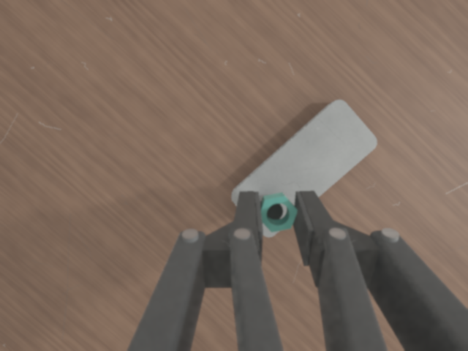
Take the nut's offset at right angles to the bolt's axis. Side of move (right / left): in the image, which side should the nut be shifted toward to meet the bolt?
Left
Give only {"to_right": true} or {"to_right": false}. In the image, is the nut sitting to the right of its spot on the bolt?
{"to_right": true}
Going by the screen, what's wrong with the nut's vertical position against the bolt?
It's high
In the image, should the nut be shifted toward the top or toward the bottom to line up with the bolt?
Toward the bottom
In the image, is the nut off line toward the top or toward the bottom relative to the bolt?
Toward the top
